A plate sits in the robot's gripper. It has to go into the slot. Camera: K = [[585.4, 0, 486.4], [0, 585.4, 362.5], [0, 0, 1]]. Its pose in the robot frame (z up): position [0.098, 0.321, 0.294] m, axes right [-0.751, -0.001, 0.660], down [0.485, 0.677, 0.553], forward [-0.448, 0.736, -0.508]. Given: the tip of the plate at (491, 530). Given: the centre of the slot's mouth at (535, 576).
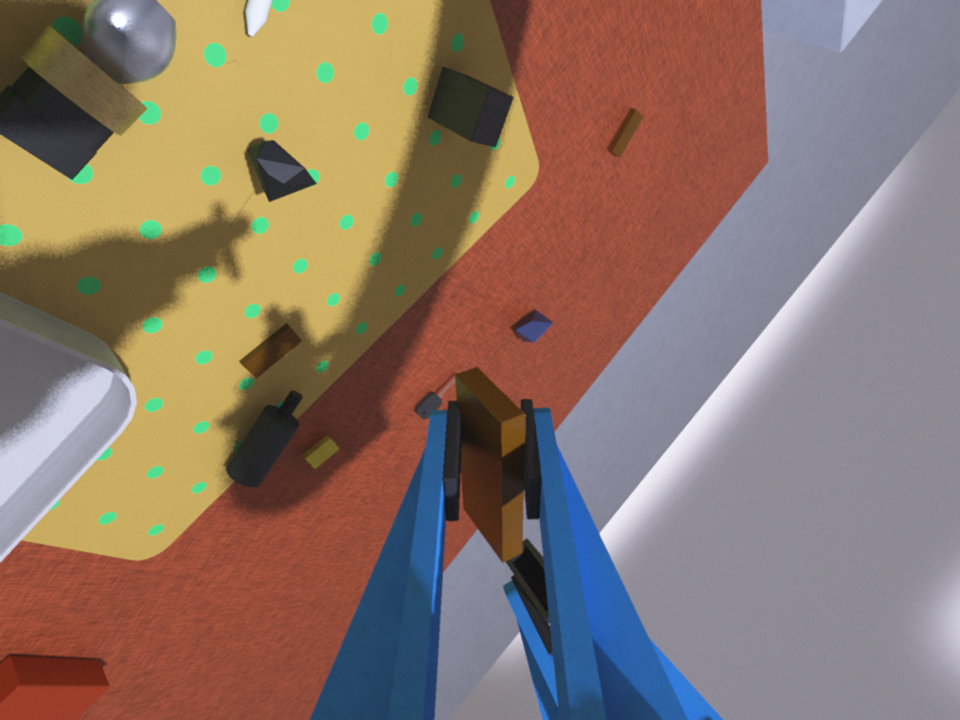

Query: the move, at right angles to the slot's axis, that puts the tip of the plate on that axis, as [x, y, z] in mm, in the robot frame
[0.0, 0.0, 0.2]
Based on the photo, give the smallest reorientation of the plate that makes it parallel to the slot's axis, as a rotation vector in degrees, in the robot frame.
[5, -5, 25]
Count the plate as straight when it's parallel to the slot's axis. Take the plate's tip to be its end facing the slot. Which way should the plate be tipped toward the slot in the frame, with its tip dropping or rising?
rising
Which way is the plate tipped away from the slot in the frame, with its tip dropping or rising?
dropping
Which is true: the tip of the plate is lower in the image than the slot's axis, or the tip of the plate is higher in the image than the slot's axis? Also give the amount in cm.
Higher, 0.01 cm
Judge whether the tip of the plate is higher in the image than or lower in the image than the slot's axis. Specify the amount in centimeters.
Higher, 0.01 cm
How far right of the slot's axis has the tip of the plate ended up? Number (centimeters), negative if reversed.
-0.01
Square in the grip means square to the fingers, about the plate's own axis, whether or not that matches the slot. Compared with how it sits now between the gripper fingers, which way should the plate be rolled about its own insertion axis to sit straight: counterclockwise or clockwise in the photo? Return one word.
clockwise
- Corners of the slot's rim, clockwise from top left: (509, 558), (525, 544), (564, 597), (546, 612)
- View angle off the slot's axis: 28.2°
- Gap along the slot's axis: 2.78 cm
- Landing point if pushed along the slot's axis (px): (535, 576)
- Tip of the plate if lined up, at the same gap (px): (492, 531)
